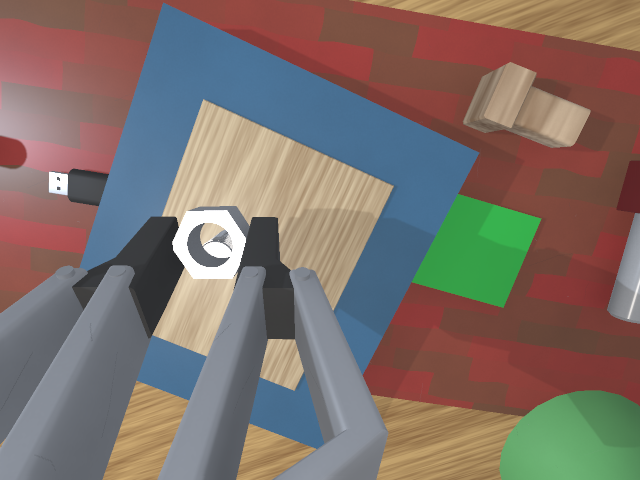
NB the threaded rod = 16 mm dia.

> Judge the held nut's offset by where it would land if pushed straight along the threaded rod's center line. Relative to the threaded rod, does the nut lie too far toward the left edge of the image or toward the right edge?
It lies too far toward the right edge.
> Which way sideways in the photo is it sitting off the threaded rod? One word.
right
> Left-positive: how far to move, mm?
3.3 mm
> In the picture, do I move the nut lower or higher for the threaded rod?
Move it lower in the picture.
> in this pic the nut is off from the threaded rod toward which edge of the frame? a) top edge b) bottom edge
a
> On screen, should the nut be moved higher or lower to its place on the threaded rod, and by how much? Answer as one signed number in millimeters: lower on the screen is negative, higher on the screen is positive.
-9.7 mm
